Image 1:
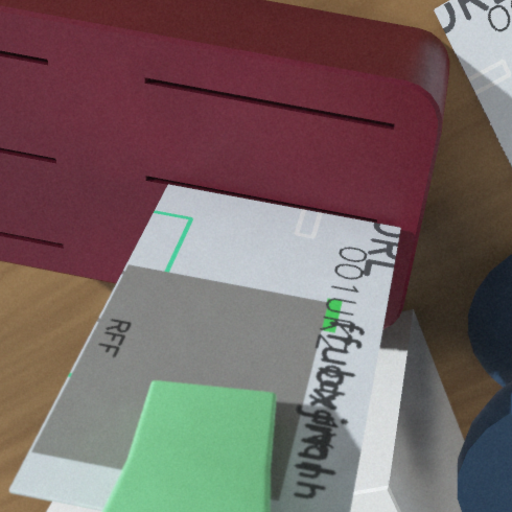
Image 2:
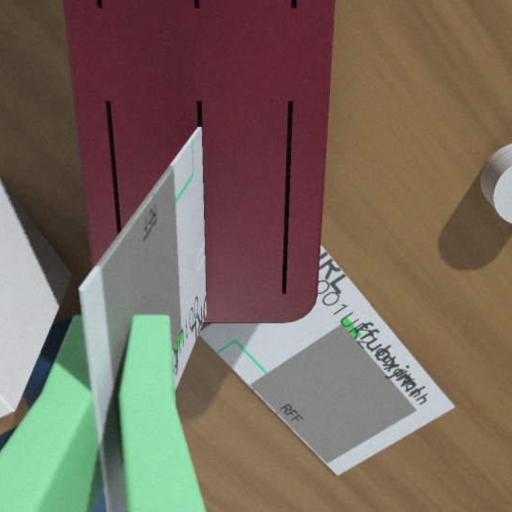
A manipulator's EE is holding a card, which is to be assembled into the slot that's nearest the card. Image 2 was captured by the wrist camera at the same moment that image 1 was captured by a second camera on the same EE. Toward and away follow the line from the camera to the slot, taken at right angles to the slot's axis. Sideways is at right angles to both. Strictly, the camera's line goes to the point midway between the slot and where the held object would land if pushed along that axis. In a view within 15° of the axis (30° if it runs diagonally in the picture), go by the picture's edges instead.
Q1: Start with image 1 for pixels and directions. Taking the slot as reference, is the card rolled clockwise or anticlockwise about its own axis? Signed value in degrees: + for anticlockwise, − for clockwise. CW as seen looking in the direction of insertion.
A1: 0
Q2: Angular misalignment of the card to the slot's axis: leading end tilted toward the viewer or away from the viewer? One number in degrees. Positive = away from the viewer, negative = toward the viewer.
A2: -9
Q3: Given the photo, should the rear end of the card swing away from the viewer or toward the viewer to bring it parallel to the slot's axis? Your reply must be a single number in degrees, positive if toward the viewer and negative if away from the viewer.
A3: 9
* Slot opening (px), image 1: (260, 200)
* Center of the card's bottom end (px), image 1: (284, 207)
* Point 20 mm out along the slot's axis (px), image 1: (240, 241)
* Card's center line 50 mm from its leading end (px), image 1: (230, 363)
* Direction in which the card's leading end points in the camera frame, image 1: [0.16, -0.73, 0.67]
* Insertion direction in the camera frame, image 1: [0.15, -0.60, 0.78]
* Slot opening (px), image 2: (201, 204)
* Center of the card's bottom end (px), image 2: (202, 226)
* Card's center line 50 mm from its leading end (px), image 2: (153, 321)
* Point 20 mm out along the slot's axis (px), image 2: (198, 234)
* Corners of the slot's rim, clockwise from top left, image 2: (196, 105), (201, 105), (206, 290), (202, 290)
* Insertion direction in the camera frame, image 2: [0.00, -0.50, 0.86]
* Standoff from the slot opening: 1 mm
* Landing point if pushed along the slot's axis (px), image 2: (203, 224)
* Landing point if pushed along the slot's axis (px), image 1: (285, 204)
